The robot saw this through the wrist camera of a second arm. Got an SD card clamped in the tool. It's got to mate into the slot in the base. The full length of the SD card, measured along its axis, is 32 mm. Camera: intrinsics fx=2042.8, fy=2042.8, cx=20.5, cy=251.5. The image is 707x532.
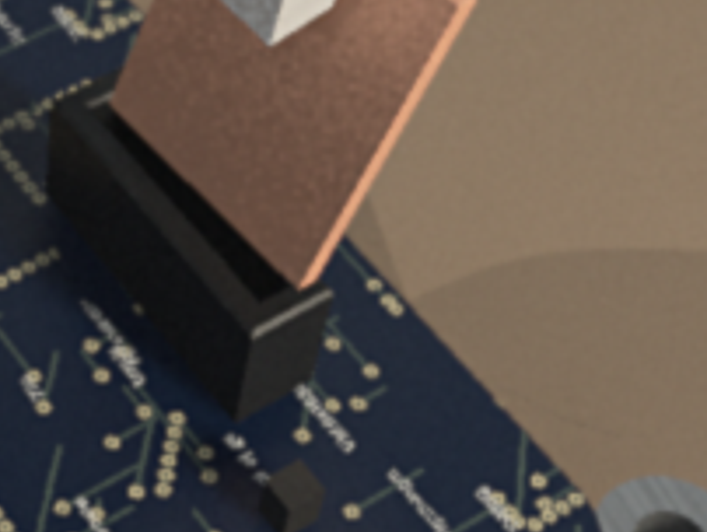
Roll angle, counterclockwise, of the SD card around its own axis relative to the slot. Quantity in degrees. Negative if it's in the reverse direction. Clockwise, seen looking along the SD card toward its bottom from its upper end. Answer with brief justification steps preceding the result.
Across its bottom, its midline runs from [116, 101] to [305, 286]
Matched to the slot, that would run from [130, 96] to [292, 292]
So it's rolled about 8° counterclockwise
=> +8
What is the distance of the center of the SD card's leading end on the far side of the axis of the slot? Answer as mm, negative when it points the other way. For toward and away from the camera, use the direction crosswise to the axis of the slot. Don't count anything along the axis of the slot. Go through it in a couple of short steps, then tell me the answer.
Bottom at [208, 191], slot at [187, 191]
Gap along the axis ≈ 2.7 mm
Pushed straight in, it lands at [205, 210]
Its miss has a component of 16.5 px closer to the camera
Scale that way ≈ 9.03 px/mm
Offset = 16.5 / 9.03 = 1.8 mm
=> -1.8
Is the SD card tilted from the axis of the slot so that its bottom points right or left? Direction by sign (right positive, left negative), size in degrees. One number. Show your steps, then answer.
Bottom at [208, 191]
10 mm back along its center line: [249, 109]
If it were straight, that would be at [220, 115]
The difference has a component of 27.7 px right
At about 12.28 px/mm, that's 27.7 / 12.28 = 2.3 mm
Its upper end leans asin(2.3 / 10) = 13° that way, so its bottom points left
=> -13
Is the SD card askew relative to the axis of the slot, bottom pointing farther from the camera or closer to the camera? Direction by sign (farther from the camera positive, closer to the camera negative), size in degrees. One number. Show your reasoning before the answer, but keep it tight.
Bottom at [208, 191]
10 mm back along its center line: [249, 109]
If it were straight, that would be at [220, 115]
The difference has a component of 13.6 px farther from the camera
At about 9.26 px/mm, that's 13.6 / 9.26 = 1.5 mm
Its upper end leans asin(1.5 / 10) = 9° that way, so its bottom points closer to the camera
=> -9
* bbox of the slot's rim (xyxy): [91, 90, 290, 299]
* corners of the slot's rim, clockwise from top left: [91, 105], [121, 90], [290, 282], [259, 299]
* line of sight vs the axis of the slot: 39 degrees
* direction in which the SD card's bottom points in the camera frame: [-0.27, 0.65, 0.71]
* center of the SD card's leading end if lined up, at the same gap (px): [190, 172]
